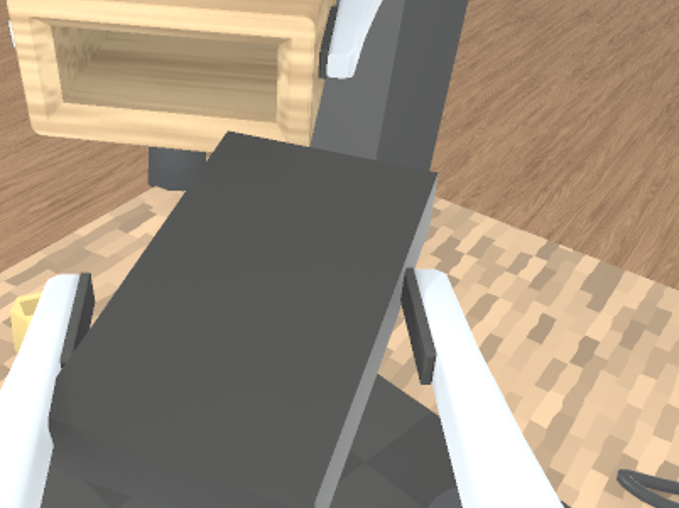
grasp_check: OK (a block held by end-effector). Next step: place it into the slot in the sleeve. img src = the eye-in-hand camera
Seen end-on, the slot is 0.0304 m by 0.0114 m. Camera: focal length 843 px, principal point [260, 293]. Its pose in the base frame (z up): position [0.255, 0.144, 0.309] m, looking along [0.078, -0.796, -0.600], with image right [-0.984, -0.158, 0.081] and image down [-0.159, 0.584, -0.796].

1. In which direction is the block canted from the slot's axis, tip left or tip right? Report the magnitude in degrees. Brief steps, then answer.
Tip at [329, 176]
50 mm back along its center line: [168, 487]
If it were straight, that would be at [270, 492]
The difference has a component of 92.4 px left
At about 10.97 px/mm, that's 92.4 / 10.97 = 8.4 mm
Its rear end leans asin(8.4 / 50) = 10° that way, so its tip points right
So: 10° right

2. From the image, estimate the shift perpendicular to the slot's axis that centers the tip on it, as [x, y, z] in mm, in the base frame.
[24.0, 0.7, 7.1]

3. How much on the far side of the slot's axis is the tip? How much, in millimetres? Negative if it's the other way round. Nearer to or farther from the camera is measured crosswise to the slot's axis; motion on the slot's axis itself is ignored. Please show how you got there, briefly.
Tip at [329, 176], slot at [161, 82]
Gap along the axis ≈ 5.5 mm
Pushed straight in, it lands at [333, 153]
Its miss has a component of 8.9 px to the far side
Scale that way ≈ 6.41 px/mm
Offset = 8.9 / 6.41 = 1.4 mm
So: 1.4

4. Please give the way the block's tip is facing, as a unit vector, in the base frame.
[-0.19, -0.97, 0.17]

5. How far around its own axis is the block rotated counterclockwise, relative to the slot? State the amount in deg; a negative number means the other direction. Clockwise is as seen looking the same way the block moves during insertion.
1

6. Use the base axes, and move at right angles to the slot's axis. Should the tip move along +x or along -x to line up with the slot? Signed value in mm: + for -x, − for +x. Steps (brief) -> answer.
Move right ≈ -24.9 mm, along [-0.97, -0.02, -0.23]
Move to the far side ≈ -1.4 mm, along [0.23, -0.10, -0.97]
x: -24.9 × -0.97 + -1.4 × 0.23 = 23.8 mm
So: -23.8

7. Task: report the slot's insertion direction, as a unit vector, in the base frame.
[0.00, -0.99, 0.10]

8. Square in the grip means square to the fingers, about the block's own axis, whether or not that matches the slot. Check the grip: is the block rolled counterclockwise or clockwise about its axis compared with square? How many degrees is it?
1° counterclockwise

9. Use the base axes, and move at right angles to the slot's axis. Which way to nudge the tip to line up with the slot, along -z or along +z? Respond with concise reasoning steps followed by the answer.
Move right ≈ -24.9 mm, along [-0.97, -0.02, -0.23]
Move to the far side ≈ -1.4 mm, along [0.23, -0.10, -0.97]
z: -24.9 × -0.23 + -1.4 × -0.97 = 7.1 mm
So: +z

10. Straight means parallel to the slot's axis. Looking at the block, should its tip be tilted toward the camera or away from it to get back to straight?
away

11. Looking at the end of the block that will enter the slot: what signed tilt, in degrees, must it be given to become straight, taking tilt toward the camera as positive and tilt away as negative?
-7°
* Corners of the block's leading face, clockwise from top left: [234, 132], [433, 172], [426, 220], [236, 179]
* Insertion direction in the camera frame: [0.16, -0.66, 0.73]
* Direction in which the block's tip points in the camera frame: [0.35, -0.67, 0.65]
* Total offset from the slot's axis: 25.0 mm
